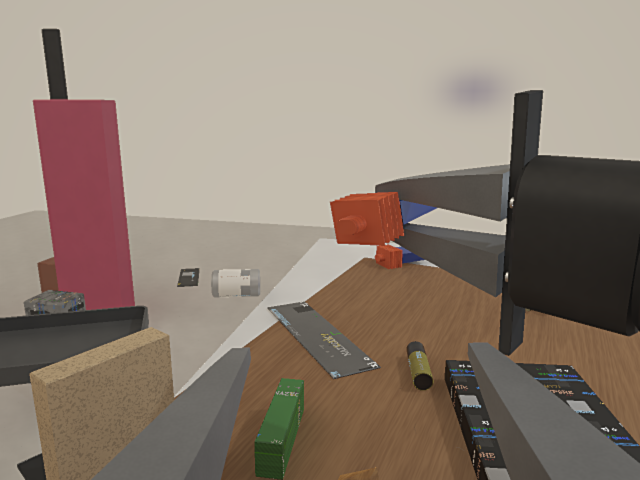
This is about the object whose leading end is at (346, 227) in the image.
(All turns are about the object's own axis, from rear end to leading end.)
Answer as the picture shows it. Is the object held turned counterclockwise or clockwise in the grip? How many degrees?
Counterclockwise, 9°
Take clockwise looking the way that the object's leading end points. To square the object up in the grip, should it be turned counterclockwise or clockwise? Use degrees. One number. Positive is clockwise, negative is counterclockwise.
-9
